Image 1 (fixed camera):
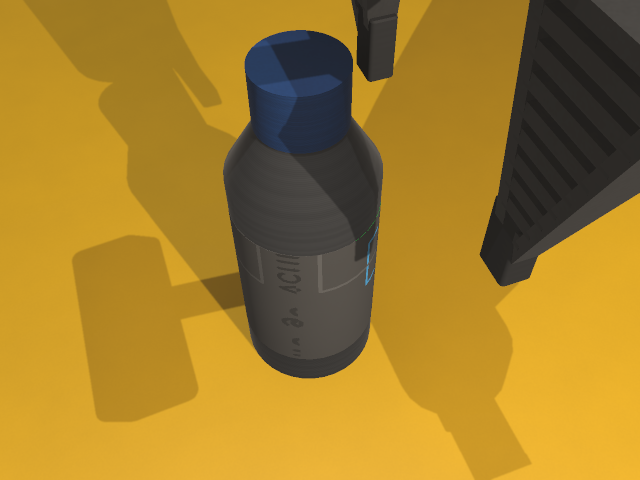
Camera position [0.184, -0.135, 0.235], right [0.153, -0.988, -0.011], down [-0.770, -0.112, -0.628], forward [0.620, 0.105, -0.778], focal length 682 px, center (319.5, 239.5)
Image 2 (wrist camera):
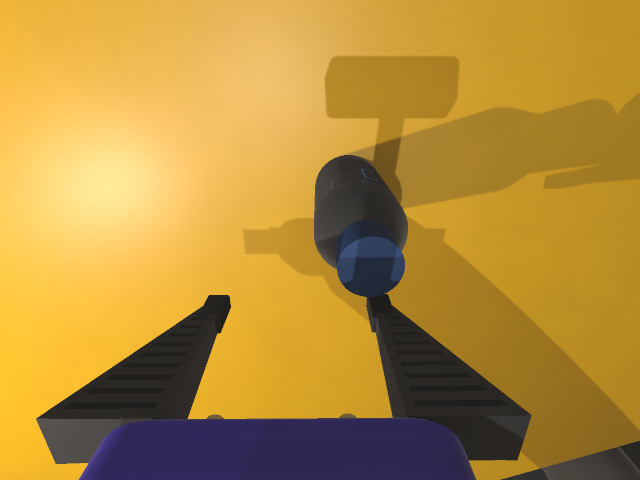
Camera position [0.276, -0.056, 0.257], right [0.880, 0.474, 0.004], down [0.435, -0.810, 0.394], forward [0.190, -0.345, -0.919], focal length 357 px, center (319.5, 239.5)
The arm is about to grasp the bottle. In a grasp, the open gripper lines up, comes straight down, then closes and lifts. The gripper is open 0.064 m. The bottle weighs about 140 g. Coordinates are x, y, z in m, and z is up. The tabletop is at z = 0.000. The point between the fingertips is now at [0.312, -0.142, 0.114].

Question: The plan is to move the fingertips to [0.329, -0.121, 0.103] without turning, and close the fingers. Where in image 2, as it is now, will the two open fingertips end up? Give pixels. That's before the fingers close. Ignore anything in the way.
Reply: [285, 269] and [416, 269]

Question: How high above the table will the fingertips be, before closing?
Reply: 0.103 m

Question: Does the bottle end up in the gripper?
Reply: No

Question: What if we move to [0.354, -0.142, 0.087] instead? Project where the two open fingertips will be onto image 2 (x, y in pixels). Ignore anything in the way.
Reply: [311, 305] and [425, 304]

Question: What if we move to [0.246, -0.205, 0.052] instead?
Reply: [121, 280] and [219, 279]

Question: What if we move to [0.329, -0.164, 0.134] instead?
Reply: [237, 377] and [379, 376]

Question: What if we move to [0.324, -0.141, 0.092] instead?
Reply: [261, 287] and [381, 286]

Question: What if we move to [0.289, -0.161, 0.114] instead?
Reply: [171, 312] and [304, 311]

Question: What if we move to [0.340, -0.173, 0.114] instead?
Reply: [259, 368] and [383, 367]

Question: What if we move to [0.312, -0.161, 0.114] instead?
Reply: [215, 329] and [346, 328]

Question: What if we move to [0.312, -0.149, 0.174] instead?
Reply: [180, 420] and [378, 418]
